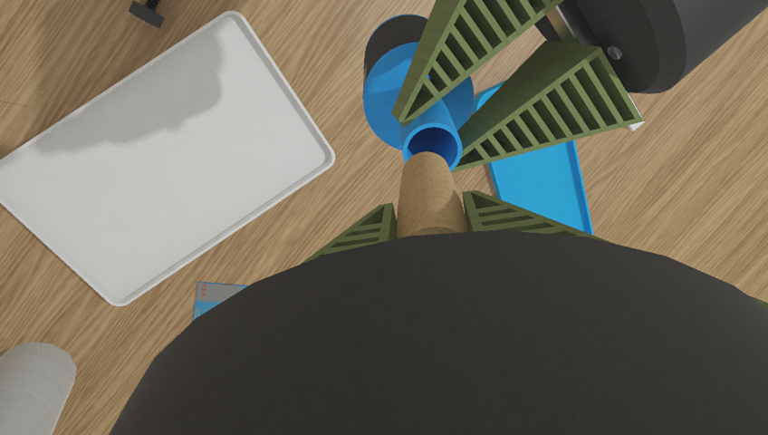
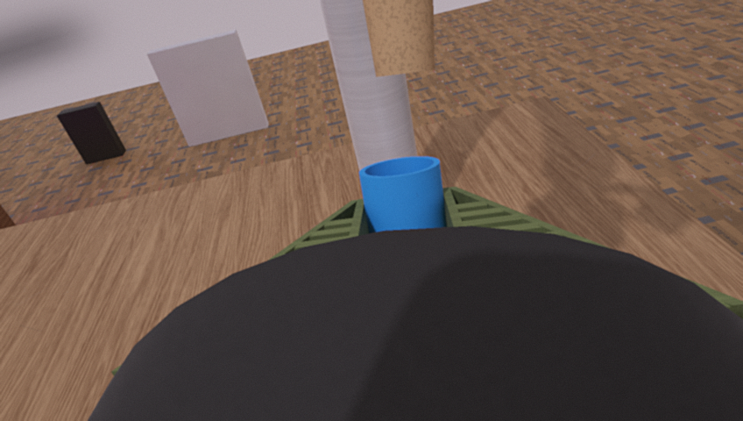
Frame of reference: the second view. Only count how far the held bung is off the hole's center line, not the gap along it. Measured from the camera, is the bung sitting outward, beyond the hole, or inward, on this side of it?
Outward
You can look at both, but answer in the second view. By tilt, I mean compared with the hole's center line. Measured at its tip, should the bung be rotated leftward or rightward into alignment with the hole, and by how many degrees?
Rightward, 2°
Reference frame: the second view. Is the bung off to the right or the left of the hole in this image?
The right
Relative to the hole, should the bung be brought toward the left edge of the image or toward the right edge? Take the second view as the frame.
It should be brought toward the left edge.
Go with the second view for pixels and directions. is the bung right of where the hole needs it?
yes
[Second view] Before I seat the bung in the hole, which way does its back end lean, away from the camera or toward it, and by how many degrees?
Away from the camera, by 2 degrees.
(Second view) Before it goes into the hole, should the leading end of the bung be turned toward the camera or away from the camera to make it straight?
away
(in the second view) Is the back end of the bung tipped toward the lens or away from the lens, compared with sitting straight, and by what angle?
Away from the lens, 2°
